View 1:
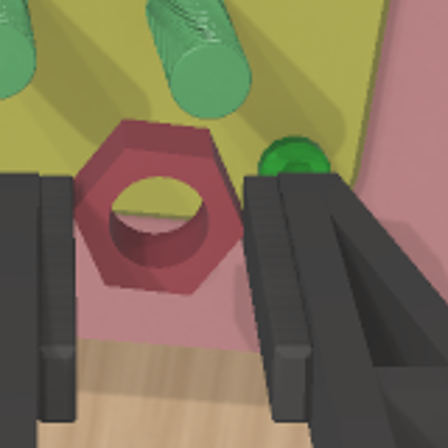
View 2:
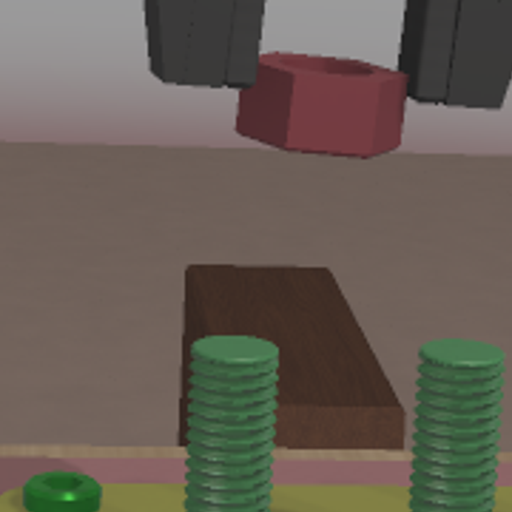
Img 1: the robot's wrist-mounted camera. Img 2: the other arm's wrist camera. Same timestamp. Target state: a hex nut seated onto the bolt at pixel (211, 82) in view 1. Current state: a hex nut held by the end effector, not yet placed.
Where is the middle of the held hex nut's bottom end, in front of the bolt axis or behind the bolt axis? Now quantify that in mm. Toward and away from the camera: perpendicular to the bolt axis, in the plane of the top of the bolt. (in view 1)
Behind, 0.3 mm
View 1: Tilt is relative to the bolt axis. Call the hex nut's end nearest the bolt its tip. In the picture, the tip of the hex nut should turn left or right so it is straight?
left
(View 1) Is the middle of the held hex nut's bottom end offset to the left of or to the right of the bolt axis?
Left
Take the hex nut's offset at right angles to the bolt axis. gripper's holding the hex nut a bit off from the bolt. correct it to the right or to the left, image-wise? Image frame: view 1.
to the right
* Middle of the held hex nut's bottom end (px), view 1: (155, 189)
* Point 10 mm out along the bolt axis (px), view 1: (231, 138)
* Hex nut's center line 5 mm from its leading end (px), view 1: (158, 222)
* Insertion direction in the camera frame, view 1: [-0.07, -0.32, 0.95]
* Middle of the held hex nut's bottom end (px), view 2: (317, 142)
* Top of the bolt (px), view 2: (235, 346)
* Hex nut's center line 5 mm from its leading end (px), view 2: (326, 68)
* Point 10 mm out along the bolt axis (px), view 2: (242, 198)
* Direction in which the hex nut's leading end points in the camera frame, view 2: [-0.12, 0.98, 0.19]
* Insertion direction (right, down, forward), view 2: [-0.05, 0.98, 0.21]
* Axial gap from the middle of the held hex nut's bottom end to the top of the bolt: 13.3 mm
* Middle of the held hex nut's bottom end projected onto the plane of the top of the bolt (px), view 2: (306, 336)
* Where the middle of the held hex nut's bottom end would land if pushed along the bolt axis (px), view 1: (134, 111)
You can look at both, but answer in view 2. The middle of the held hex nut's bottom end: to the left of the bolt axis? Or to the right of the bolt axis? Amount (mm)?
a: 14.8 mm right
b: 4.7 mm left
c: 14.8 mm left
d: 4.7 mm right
d
